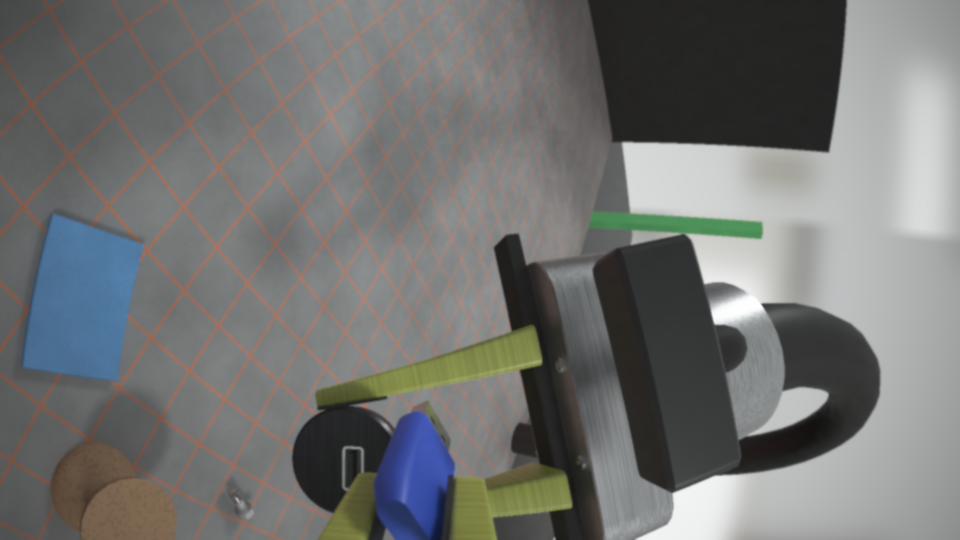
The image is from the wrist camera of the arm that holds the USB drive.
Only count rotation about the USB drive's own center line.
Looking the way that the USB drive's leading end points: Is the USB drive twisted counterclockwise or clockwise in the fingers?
Counterclockwise
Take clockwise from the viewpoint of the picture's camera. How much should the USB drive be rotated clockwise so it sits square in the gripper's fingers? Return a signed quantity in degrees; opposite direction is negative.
27
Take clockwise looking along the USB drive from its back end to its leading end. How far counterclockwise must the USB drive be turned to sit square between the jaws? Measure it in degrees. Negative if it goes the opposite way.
-27
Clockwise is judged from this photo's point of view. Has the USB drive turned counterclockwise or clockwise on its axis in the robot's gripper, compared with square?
Counterclockwise
